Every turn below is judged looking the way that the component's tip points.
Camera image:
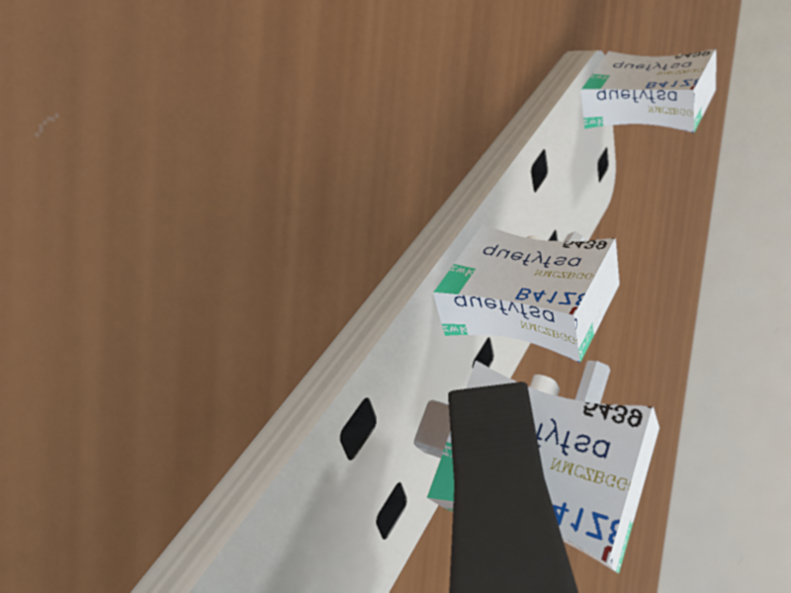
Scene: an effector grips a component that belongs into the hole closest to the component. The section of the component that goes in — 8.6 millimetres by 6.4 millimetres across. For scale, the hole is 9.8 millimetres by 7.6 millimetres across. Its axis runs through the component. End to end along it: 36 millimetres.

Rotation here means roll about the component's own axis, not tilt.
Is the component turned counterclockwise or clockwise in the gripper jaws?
Counterclockwise
